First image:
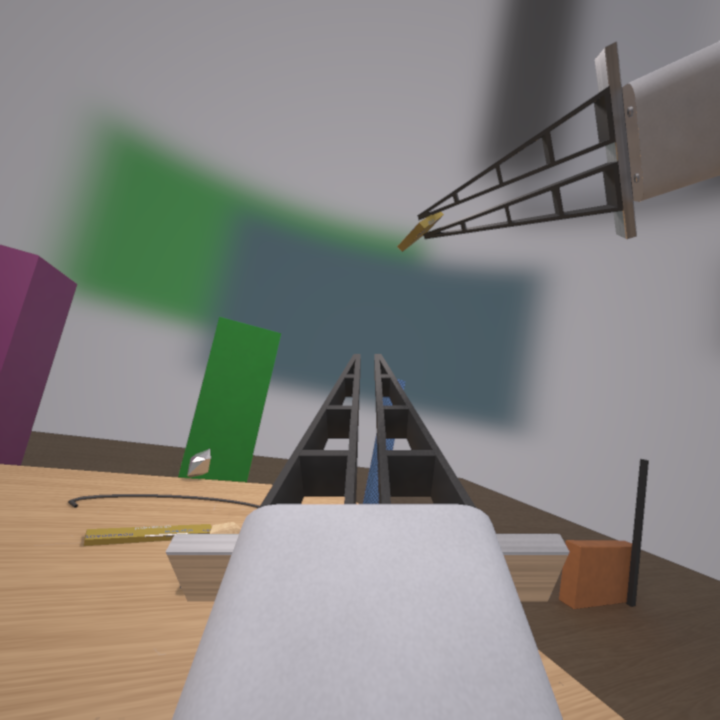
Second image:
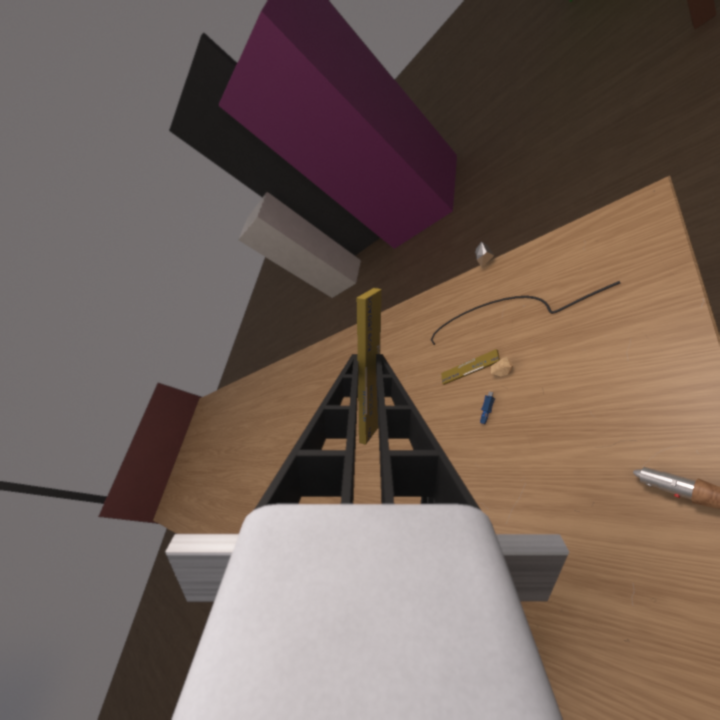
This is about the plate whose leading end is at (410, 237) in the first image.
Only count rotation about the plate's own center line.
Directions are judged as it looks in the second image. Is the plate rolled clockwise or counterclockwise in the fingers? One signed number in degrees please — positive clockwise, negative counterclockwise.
26
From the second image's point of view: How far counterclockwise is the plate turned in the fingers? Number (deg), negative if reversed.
-26
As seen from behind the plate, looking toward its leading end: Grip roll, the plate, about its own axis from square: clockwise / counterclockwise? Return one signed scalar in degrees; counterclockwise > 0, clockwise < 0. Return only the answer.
-26
